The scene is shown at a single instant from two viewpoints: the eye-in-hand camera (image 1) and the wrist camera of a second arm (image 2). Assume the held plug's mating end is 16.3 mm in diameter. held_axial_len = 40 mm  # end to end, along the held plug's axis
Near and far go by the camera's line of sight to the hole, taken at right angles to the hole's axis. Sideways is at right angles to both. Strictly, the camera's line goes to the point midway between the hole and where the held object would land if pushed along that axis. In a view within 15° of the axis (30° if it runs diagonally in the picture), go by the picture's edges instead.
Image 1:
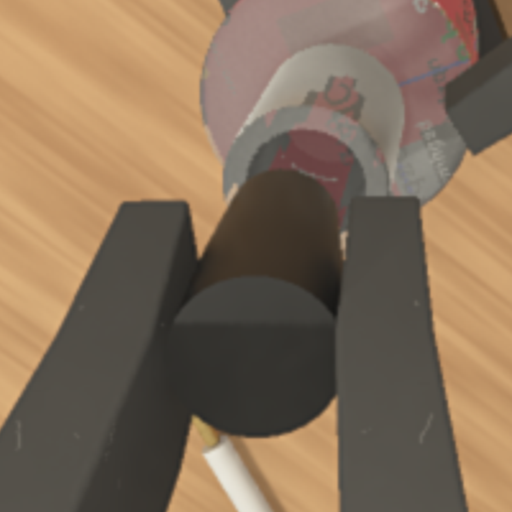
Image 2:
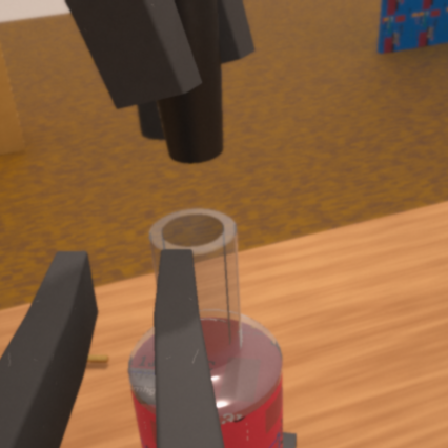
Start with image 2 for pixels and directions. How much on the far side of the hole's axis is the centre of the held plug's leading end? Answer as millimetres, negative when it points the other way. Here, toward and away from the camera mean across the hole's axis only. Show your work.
Image 2: tip at (196, 150), hole at (192, 229)
Image 1: tip at (283, 221), hole at (305, 187)
Let g be the gap along the axis, d the offset away from image 2's camera, and s the offset to the right in image 2
s ≈ 2.7 mm
In image 2 it looks 19.5 mm out along the axis: 0.86 g + 0.52 d = 19.5
In image 1 it looks 5.0 mm out along the axis: 0.33 g + 0.79 d - 0.51 s = 5.0
Solving: g = 23.8 mm, d = -1.9 mm
Answer: -1.9
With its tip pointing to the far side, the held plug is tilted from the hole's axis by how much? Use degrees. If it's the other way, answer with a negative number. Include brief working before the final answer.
Tip at (196, 150)
30 mm back along its center line: (180, 27)
If it were straight, that would be at (185, 24)
The difference has a component of 1.9 px to the near side
At about 1.11 px/mm, that's 1.9 / 1.11 = 1.7 mm
Its rear end leans asin(1.7 / 30) = 3° that way, so its tip points to the far side
Answer: 3
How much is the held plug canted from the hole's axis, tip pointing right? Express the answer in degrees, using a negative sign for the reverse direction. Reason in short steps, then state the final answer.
Tip at (196, 150)
30 mm back along its center line: (180, 27)
If it were straight, that would be at (185, 24)
The difference has a component of 5.3 px left
At about 4.55 px/mm, that's 5.3 / 4.55 = 1.2 mm
Its rear end leans asin(1.2 / 30) = 2° that way, so its tip points right
Answer: 2
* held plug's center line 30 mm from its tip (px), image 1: (264, 318)
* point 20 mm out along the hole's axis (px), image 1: (287, 235)
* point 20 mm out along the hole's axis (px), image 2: (186, 162)
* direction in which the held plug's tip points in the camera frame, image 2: [0.10, 0.80, 0.60]
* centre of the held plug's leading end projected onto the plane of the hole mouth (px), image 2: (202, 232)
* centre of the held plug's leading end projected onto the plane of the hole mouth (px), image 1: (306, 164)
